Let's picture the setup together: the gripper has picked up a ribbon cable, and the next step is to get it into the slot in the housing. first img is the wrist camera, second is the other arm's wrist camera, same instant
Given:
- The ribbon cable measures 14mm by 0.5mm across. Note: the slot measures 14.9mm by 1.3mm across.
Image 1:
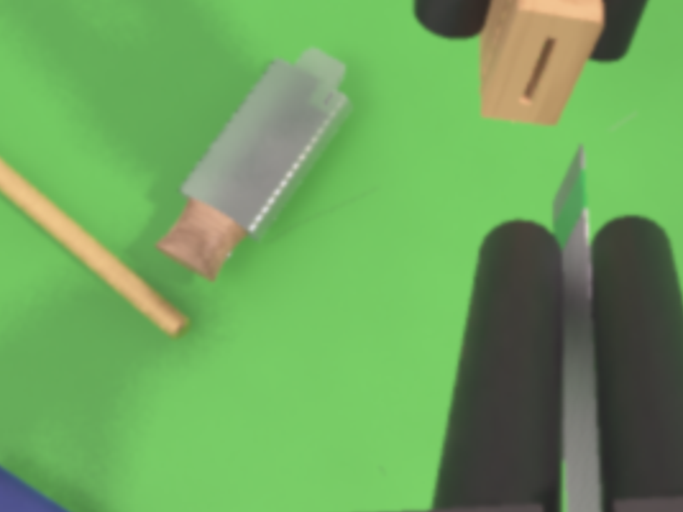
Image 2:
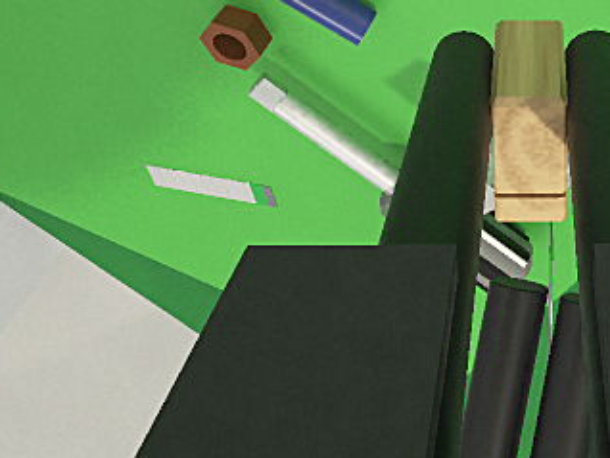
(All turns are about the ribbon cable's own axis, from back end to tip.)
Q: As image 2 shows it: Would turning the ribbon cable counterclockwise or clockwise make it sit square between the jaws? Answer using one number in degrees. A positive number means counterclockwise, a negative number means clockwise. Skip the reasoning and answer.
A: -18
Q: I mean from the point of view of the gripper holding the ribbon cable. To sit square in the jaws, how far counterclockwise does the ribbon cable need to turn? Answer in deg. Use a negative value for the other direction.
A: 18
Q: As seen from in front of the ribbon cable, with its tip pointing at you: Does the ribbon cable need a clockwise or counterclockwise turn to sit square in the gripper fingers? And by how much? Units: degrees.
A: 18° clockwise
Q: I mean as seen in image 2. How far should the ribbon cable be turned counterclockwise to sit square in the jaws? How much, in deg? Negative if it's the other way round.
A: -18
